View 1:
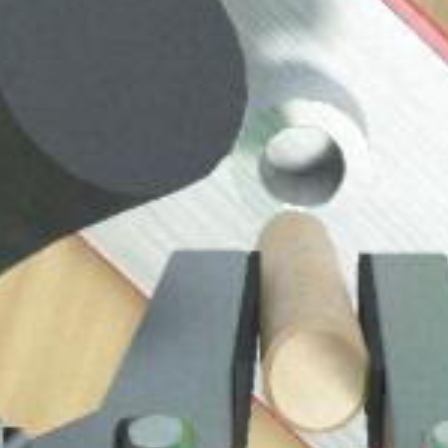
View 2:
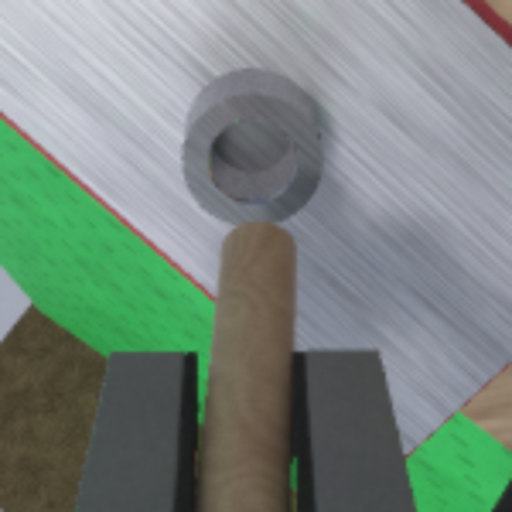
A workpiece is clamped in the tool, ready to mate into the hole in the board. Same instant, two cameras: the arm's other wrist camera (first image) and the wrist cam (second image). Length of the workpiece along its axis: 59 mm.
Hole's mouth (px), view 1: (301, 167)
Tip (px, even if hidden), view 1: (293, 247)
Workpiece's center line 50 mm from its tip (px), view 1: (312, 352)
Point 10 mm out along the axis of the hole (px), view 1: (300, 192)
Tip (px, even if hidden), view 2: (259, 248)
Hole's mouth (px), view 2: (252, 161)
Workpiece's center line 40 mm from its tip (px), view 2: (246, 456)
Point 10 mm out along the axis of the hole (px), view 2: (253, 183)
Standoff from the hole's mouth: 32.5 mm
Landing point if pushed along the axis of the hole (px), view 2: (257, 168)
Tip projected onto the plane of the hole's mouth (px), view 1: (297, 160)
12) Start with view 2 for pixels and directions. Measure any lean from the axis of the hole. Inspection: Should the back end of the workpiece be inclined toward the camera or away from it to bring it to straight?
The back end should be inclined 13.9° toward the camera.
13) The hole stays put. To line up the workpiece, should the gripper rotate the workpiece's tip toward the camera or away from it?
Rotate the tip 13.9° away from the camera.
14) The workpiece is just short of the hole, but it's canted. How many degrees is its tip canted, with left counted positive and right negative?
-3.4°
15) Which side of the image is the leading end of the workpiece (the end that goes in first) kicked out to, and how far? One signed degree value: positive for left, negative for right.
-3.4°
